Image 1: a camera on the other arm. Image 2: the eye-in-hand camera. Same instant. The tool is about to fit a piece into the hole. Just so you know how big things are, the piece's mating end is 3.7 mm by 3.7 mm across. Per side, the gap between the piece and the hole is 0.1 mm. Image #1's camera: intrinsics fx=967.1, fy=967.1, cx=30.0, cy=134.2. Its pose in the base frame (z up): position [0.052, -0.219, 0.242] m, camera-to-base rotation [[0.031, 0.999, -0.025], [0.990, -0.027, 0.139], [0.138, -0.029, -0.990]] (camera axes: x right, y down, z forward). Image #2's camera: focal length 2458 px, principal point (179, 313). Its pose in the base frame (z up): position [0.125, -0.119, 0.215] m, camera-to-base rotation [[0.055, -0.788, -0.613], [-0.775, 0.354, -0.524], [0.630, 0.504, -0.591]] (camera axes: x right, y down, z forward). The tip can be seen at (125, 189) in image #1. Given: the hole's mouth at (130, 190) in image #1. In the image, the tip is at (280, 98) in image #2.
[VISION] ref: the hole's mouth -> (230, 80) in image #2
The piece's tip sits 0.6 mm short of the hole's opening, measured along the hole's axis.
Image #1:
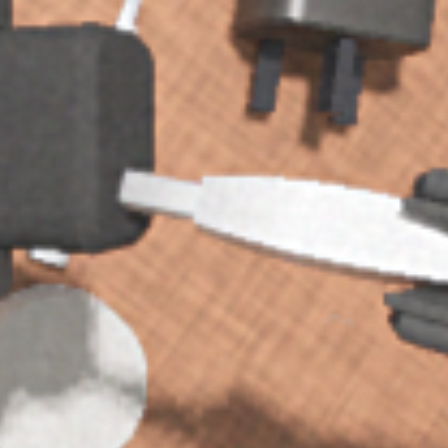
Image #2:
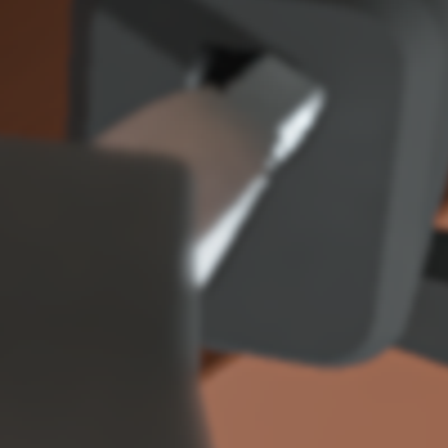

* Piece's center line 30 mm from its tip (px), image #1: (409, 245)
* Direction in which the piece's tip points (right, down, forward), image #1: [-0.92, -0.17, 0.35]
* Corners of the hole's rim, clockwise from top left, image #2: (196, 41), (269, 53), (263, 118), (191, 105)
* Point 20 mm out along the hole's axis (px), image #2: (137, 289)
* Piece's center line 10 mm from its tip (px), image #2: (214, 160)
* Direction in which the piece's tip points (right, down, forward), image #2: [0.36, -0.38, 0.85]
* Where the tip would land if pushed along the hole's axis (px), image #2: (282, 92)
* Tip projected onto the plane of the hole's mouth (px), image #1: (120, 189)
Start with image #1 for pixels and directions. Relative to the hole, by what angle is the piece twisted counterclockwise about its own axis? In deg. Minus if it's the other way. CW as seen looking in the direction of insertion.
-21
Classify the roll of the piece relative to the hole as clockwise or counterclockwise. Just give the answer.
Clockwise
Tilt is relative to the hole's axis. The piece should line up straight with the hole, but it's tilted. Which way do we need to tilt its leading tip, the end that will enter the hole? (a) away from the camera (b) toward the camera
a
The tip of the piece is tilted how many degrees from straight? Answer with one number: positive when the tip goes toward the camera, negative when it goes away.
+9°
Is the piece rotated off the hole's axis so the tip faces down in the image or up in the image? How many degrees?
Up, 9°
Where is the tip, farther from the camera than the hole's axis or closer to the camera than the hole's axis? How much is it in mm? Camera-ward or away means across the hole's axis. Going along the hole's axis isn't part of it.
Closer, 3 mm
